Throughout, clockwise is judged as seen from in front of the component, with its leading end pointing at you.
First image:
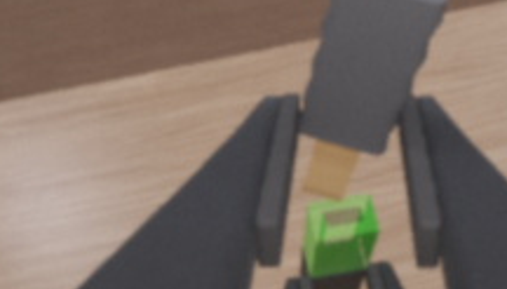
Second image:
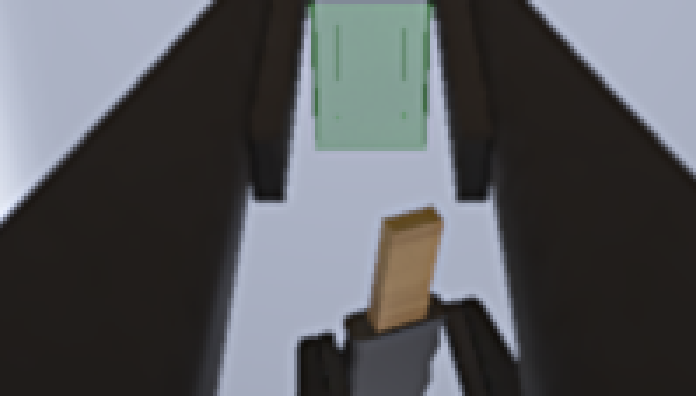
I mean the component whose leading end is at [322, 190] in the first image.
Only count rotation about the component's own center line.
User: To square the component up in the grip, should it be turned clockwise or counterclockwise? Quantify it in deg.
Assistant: Clockwise, 11.7°
